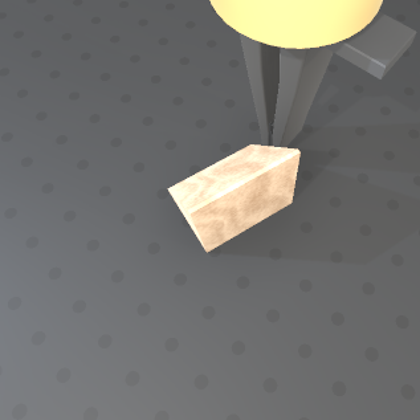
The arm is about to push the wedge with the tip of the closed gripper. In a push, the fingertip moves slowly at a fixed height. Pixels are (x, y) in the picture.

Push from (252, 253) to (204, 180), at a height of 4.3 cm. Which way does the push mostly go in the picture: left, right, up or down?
up

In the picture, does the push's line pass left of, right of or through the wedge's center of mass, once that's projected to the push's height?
Left of it

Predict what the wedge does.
It slides, and turns clockwise by about 25° (seen from above).
